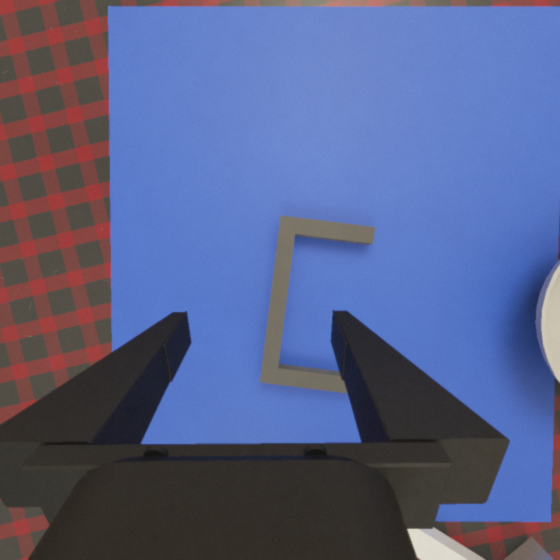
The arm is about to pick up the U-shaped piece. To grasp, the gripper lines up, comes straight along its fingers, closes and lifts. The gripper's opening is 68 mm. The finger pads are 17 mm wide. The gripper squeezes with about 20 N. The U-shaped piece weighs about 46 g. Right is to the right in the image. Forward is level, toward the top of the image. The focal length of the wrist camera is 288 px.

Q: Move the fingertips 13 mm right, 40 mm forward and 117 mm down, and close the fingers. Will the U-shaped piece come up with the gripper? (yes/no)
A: yes

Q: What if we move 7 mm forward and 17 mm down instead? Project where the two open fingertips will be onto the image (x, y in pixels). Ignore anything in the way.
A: [199, 307] and [326, 306]

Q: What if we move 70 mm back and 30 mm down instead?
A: [206, 435] and [322, 434]
